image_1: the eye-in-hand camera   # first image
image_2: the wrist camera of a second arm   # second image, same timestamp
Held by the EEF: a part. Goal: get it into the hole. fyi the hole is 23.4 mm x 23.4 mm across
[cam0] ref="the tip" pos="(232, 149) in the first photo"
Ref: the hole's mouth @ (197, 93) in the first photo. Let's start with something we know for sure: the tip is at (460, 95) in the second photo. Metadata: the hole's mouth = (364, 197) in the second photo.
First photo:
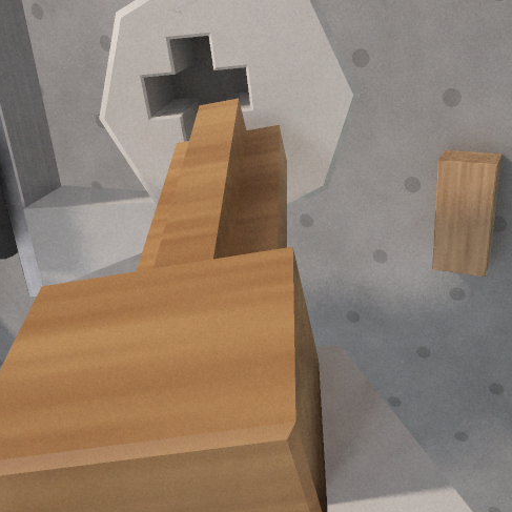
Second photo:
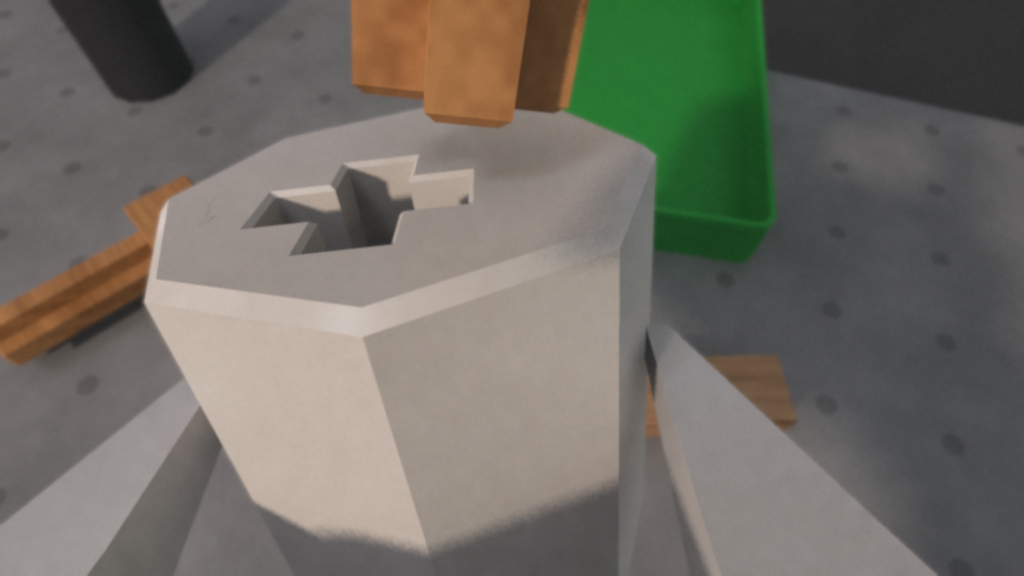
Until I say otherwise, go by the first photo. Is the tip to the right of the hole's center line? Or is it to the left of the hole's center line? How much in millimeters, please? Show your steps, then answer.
Tip at (232, 149), hole at (197, 93)
Gap along the axis ≈ 8.0 mm
Pushed straight in, it lands at (235, 142)
Its miss has a component of 35.2 px to the right
Scale that way ≈ 4.29 px/mm
Offset = 35.2 / 4.29 = 8.2 mm
=> Right, 8.2 mm

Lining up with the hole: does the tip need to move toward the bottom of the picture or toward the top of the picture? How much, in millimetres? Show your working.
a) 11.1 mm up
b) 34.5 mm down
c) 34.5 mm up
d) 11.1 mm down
Tip at (232, 149), hole at (197, 93)
Gap along the axis ≈ 8.0 mm
Pushed straight in, it lands at (235, 142)
Its miss has a component of 49.4 px toward the bottom of the picture
Scale that way ≈ 4.44 px/mm
Offset = 49.4 / 4.44 = 11.1 mm
=> a

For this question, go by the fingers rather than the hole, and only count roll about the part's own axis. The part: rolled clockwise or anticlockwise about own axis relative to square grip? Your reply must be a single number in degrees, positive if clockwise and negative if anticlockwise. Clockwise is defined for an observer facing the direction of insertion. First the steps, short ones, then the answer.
Across its tip, its midline runs from (188, 157) to (278, 141)
Square in the fingers, that would run from (187, 152) to (278, 146)
So it's rolled about 6° anticlockwise
=> -6

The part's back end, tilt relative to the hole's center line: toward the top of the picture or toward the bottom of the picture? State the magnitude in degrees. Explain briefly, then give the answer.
Tip at (232, 149)
50 mm back along its center line: (211, 288)
If it were straight, that would be at (204, 219)
The difference has a component of 72.4 px toward the bottom of the picture
At about 6.0 px/mm, that's 72.4 / 6.0 = 12.1 mm
Its back end leans asin(12.1 / 50) = 14° that way, so its tip points toward the top of the picture
=> Down, 14°

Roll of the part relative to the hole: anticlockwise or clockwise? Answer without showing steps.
Anticlockwise

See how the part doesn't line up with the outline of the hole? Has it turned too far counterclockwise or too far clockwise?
counterclockwise
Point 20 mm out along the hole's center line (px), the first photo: (183, 105)
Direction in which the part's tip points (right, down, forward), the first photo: [-0.02, -0.65, 0.76]
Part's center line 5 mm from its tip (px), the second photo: (464, 49)
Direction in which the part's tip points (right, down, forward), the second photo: [-0.14, 0.83, 0.54]
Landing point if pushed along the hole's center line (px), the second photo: (470, 162)
